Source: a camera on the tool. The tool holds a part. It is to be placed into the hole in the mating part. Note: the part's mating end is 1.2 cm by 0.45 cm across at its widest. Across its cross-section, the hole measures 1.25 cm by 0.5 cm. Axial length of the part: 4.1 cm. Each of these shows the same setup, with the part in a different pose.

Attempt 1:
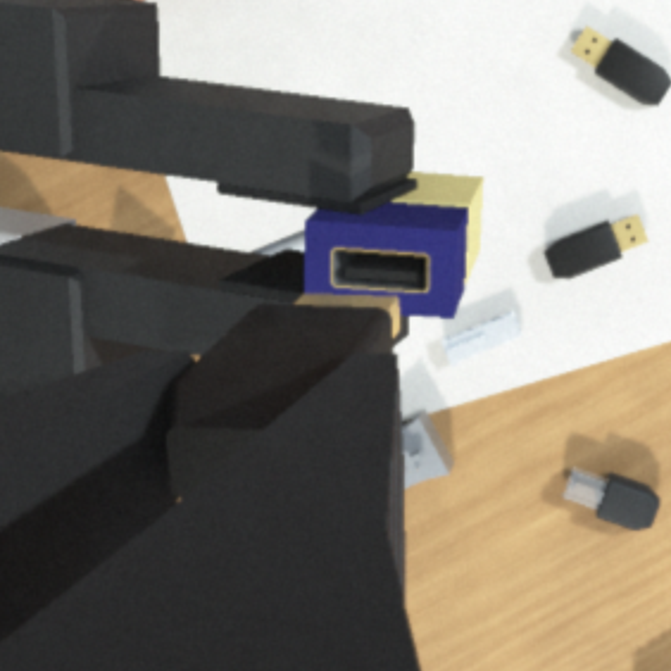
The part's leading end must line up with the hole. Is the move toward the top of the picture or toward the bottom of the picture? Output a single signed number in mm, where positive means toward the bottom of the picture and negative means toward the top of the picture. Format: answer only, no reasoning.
-1.9

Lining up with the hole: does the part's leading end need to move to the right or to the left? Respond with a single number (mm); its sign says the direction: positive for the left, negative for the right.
-1.5

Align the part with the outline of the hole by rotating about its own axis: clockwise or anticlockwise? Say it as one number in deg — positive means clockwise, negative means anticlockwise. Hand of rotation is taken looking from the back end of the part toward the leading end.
3

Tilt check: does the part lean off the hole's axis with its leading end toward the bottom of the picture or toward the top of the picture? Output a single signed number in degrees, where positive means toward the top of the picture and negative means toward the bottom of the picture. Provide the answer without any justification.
0

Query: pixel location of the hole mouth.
(380, 270)

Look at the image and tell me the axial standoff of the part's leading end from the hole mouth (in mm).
10.9 mm

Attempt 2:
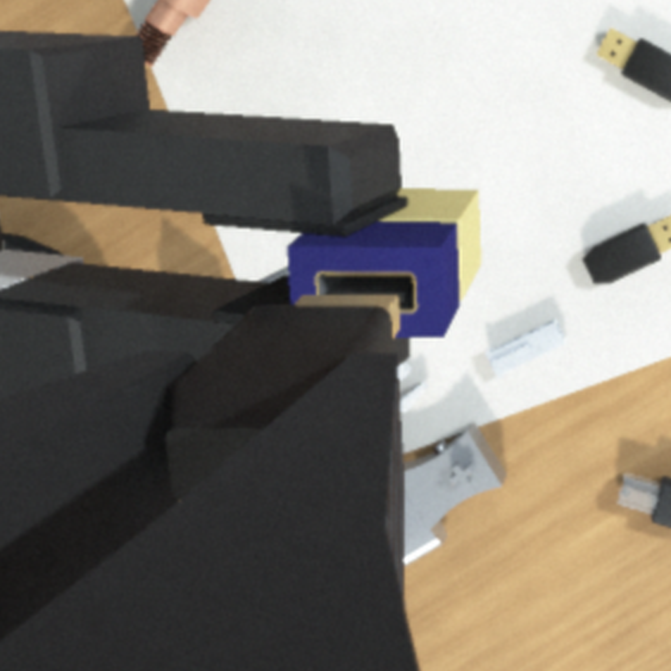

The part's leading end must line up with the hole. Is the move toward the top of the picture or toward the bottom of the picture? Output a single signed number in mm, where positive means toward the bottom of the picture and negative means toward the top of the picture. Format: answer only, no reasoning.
0.0

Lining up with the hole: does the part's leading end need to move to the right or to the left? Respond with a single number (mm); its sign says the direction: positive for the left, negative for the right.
0.0

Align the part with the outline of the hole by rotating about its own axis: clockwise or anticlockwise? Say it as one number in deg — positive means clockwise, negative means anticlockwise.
0

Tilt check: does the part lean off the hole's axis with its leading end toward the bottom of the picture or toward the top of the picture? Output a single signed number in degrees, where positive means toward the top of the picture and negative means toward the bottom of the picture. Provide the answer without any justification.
0

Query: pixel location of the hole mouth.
(366, 292)

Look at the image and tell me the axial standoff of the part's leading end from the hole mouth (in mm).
7.3 mm
